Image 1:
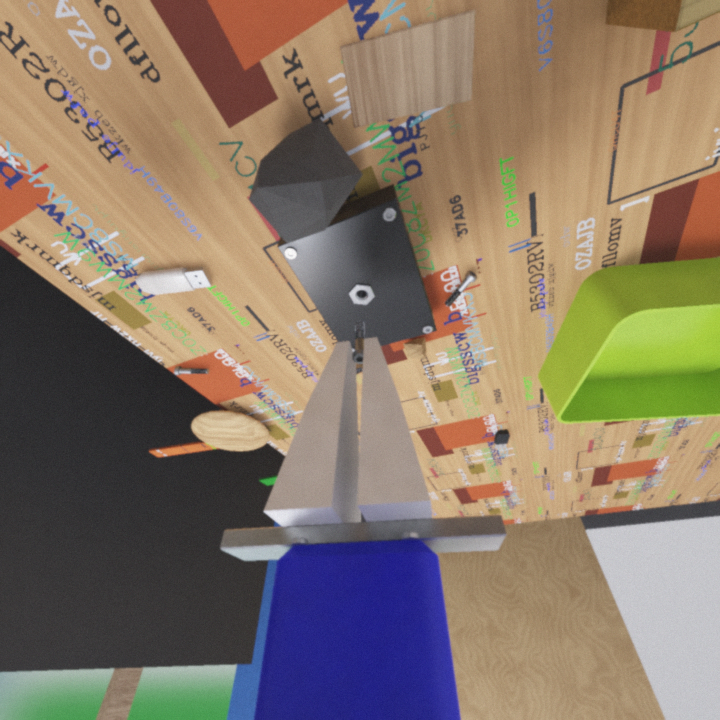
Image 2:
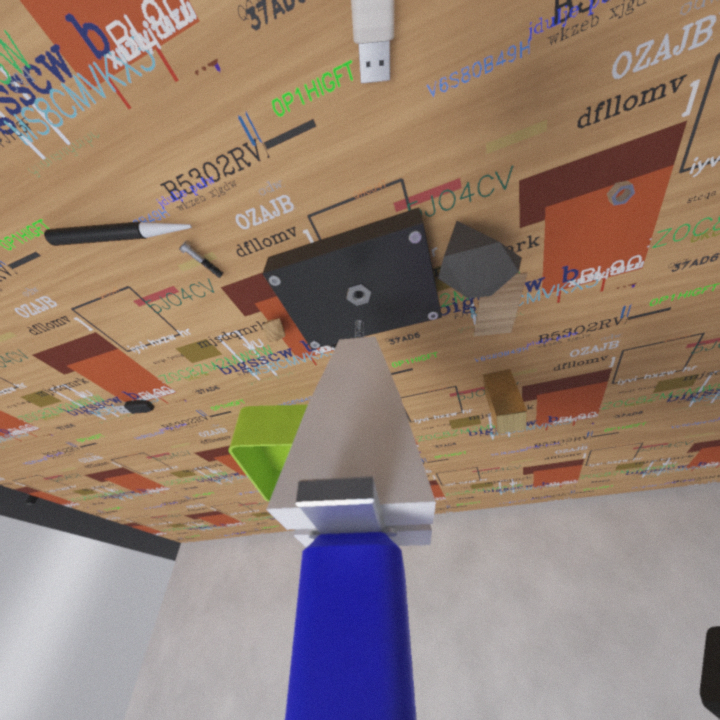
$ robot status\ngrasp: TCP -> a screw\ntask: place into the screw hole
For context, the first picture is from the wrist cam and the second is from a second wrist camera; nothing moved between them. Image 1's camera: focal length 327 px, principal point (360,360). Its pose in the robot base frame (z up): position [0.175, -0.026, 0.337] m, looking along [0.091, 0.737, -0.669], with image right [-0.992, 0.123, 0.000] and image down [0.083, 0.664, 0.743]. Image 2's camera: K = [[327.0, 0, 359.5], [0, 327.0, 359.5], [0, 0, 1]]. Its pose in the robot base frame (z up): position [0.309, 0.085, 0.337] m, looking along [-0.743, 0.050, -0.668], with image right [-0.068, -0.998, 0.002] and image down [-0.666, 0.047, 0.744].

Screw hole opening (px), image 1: (361,295)
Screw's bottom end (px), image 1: (360,323)
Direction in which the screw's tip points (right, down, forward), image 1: [0.00, -0.74, 0.67]
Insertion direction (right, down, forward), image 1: [0.00, -0.74, 0.67]
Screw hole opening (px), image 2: (358,295)
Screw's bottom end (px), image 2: (359,323)
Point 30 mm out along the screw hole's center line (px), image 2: (358,329)
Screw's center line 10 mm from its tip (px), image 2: (359,335)
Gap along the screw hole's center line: 25.8 mm
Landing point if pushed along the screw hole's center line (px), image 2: (359,294)
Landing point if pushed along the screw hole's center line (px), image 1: (360,295)

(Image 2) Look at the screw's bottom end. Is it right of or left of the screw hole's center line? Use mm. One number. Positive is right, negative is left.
0.3

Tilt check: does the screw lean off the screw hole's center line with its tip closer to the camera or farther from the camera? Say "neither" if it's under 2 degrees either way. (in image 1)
neither
